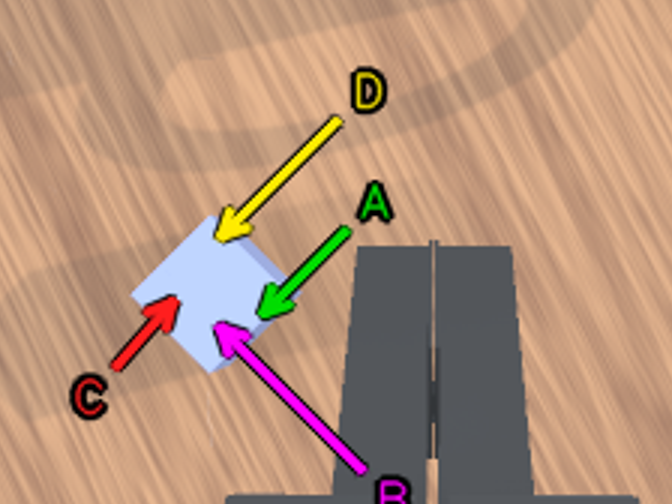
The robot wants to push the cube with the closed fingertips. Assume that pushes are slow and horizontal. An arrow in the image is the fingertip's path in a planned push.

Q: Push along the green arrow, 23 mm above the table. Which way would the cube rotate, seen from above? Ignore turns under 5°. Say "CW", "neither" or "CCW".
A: CW
